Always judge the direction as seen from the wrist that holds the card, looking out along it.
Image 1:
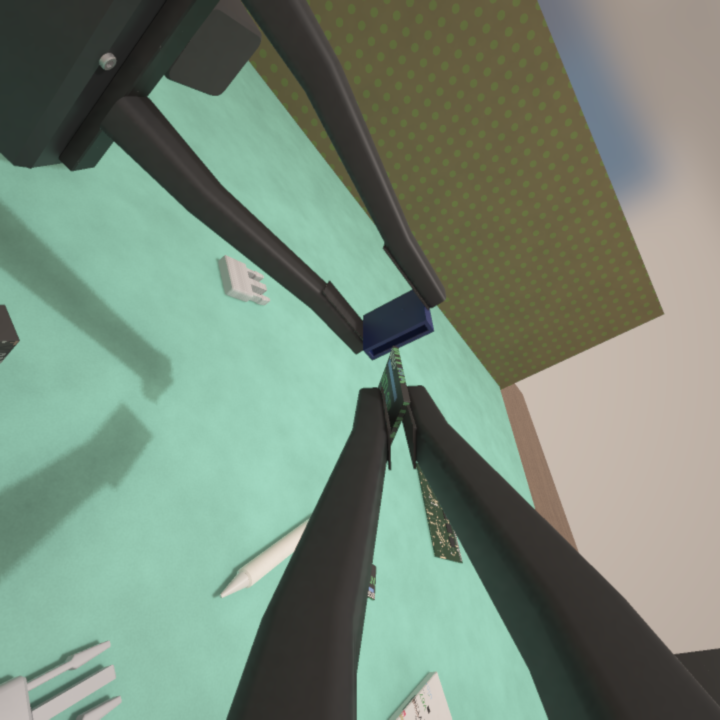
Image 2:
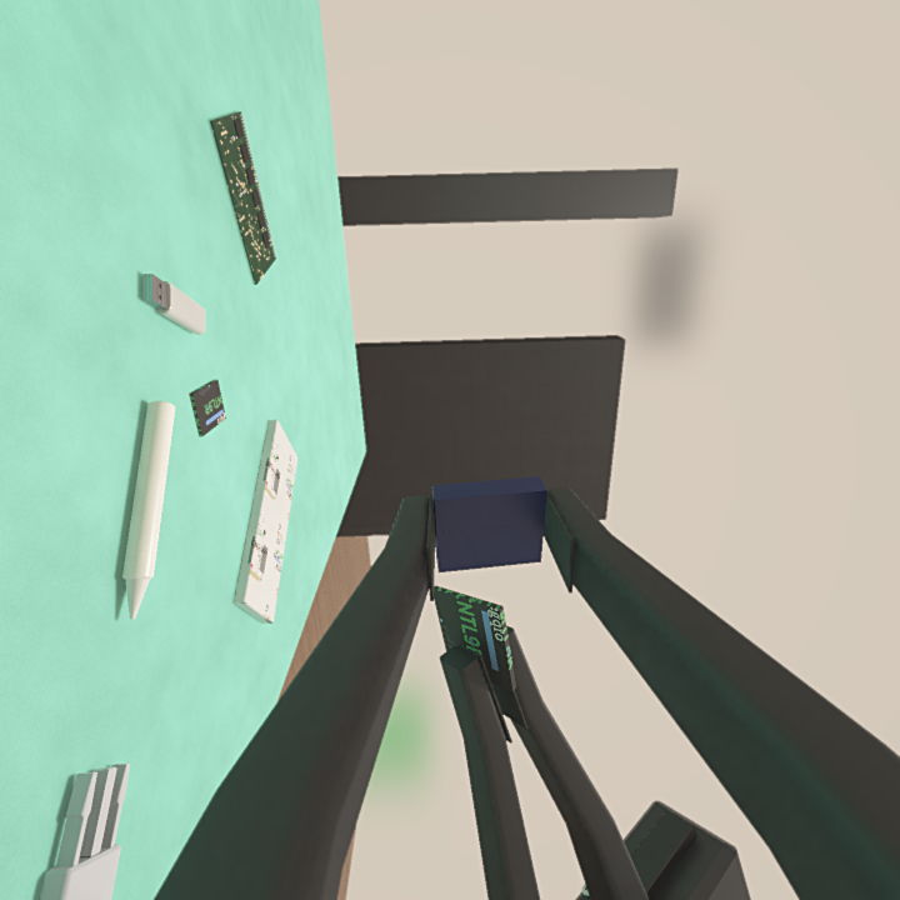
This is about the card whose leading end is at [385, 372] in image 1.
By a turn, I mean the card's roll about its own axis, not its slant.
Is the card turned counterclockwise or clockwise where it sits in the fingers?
Clockwise
